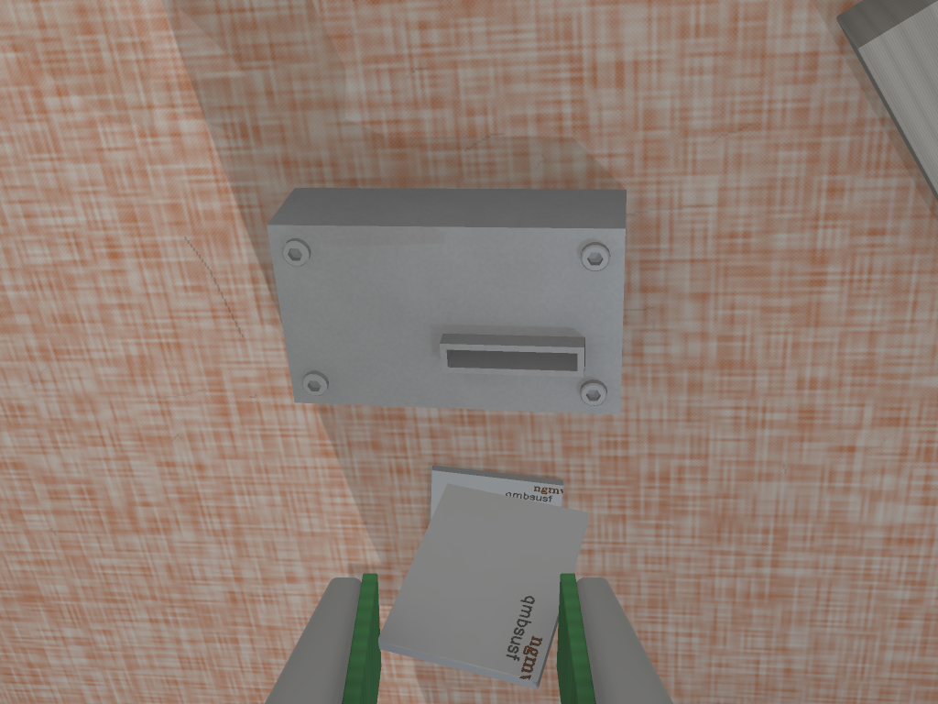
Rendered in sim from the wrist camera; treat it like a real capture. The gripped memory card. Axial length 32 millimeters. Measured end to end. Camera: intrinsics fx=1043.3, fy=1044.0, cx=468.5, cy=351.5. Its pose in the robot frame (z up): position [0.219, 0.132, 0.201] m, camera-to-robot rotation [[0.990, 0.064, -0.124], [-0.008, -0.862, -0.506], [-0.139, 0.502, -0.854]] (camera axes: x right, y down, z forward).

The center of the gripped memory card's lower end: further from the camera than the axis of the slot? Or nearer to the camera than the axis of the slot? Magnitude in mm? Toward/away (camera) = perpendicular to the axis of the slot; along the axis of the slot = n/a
1 mm further

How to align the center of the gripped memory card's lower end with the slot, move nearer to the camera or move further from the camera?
nearer

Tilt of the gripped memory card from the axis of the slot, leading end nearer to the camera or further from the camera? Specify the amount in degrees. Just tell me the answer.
11° nearer

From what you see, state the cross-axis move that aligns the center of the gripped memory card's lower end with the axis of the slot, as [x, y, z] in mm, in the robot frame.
[-5.3, 1.5, 0.0]

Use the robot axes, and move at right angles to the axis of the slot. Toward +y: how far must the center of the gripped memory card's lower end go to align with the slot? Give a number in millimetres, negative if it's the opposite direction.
2

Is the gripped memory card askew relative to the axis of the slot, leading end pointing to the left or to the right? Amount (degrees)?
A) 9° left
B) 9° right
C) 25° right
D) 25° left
B

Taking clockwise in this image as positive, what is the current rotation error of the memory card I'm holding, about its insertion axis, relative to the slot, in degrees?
+2°

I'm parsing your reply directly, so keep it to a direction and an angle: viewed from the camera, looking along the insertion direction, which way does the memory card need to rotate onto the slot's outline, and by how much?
counterclockwise 2°

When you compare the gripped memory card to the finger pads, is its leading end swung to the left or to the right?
right

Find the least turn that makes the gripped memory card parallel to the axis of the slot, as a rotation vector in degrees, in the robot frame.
[-10, 10, 0]

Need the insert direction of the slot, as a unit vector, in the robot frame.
[0.00, 0.00, -1.00]

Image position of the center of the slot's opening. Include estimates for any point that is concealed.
(511, 360)

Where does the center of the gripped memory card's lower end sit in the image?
(517, 501)

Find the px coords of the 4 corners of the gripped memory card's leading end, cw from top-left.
(447, 482), (589, 511), (588, 520), (448, 491)

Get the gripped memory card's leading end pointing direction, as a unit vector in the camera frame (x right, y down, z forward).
[0.31, -0.63, 0.72]

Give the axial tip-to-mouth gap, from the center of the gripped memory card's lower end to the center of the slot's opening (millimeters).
42

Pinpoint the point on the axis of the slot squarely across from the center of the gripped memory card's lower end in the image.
(484, 491)

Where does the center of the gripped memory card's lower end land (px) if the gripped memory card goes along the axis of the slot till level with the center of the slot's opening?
(538, 368)
